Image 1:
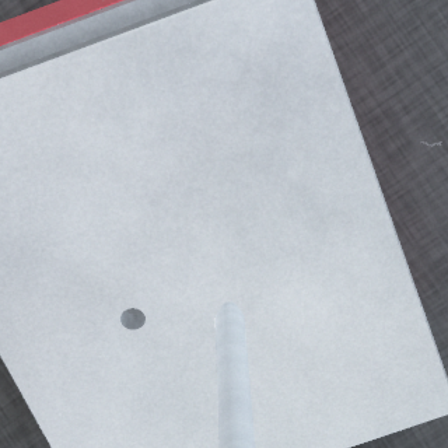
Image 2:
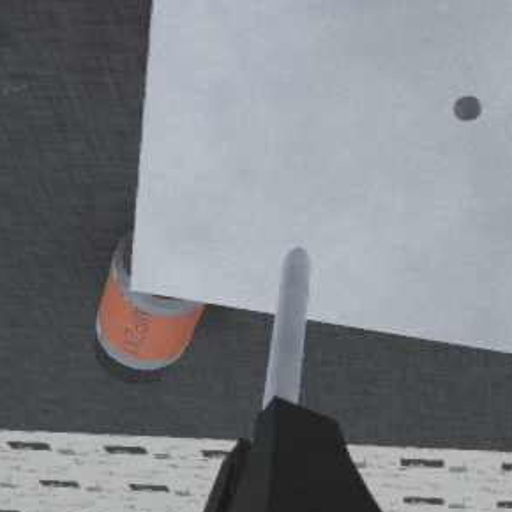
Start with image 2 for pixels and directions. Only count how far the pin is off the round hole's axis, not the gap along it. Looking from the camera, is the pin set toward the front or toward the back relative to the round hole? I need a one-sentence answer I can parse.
It is set toward the back.

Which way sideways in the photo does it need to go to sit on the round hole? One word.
right

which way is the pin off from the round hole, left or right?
left

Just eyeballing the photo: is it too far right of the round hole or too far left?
It's too far left.

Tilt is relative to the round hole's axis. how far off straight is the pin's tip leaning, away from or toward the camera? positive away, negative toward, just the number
+2°
